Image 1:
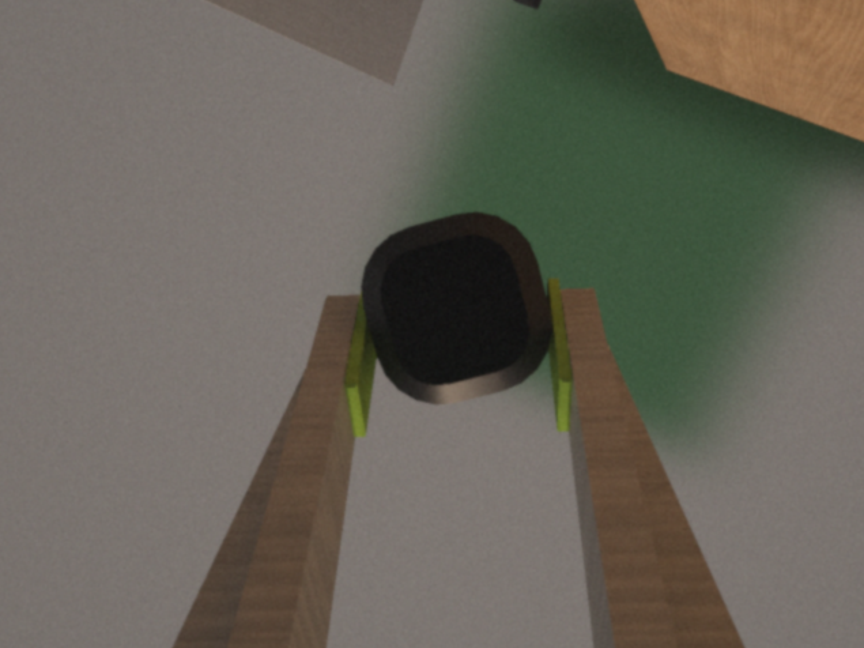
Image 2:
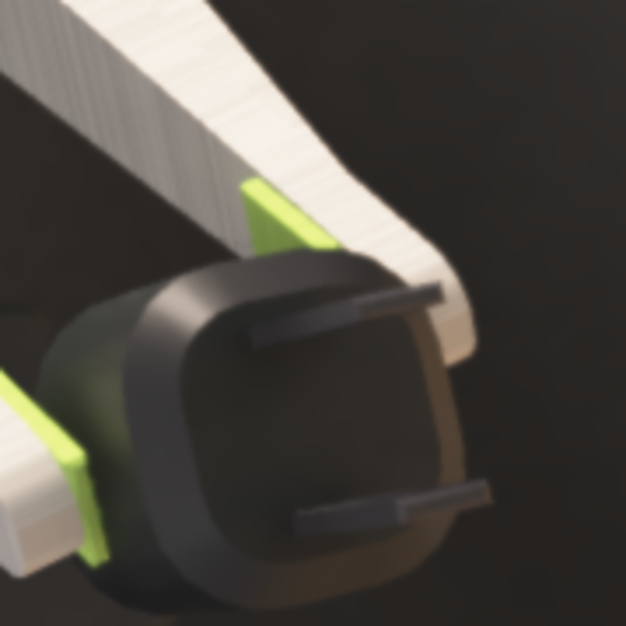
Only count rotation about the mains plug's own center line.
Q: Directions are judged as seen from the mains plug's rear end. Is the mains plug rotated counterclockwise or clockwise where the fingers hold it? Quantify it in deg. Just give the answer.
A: Counterclockwise, 13°
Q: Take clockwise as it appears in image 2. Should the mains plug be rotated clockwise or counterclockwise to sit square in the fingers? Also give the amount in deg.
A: Counterclockwise, 13°
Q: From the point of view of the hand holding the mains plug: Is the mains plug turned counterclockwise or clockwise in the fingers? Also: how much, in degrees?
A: Counterclockwise, 13°
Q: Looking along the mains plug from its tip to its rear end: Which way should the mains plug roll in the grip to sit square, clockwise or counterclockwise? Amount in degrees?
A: Counterclockwise, 13°
